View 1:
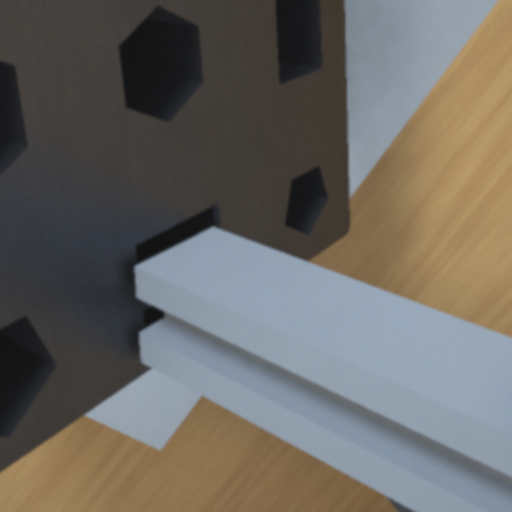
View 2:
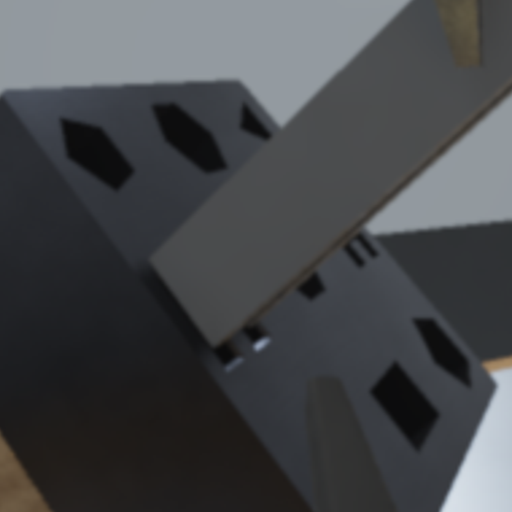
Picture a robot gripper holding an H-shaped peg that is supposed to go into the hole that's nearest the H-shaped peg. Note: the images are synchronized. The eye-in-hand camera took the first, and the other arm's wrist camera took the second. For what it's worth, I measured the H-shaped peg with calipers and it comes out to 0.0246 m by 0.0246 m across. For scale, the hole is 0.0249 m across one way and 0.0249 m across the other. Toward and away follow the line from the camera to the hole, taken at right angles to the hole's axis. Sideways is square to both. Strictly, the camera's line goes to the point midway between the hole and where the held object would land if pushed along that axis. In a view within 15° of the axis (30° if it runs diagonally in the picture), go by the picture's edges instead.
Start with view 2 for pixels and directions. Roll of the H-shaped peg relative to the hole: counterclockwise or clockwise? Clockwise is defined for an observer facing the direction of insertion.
clockwise
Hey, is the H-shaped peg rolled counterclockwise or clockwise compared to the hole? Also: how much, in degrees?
2° clockwise
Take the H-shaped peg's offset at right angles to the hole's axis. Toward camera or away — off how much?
2.0 mm toward the camera.
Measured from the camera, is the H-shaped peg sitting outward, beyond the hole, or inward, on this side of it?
Inward
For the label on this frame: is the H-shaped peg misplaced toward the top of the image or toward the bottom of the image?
Top
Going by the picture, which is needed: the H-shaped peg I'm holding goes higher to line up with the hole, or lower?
lower
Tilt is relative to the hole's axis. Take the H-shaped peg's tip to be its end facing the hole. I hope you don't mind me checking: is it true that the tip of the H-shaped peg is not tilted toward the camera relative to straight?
Yes
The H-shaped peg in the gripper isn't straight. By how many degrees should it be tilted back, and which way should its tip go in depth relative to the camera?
2°, tip toward the camera
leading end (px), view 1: (178, 292)
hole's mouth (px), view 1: (184, 272)
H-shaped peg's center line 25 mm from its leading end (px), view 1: (258, 328)
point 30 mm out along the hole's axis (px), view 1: (280, 310)
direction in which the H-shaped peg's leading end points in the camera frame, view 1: [-0.81, -0.19, 0.55]
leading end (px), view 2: (206, 290)
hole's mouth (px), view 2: (215, 307)
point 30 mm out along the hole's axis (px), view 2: (302, 228)
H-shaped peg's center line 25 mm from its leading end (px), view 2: (276, 224)
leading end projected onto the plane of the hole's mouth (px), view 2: (200, 295)
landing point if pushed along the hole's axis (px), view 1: (172, 289)
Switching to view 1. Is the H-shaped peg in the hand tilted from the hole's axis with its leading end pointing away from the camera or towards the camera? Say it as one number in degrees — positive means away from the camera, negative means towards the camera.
-1
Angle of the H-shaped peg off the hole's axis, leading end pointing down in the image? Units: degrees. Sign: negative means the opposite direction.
-1
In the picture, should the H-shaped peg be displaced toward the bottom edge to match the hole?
No
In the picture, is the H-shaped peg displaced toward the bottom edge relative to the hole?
Yes
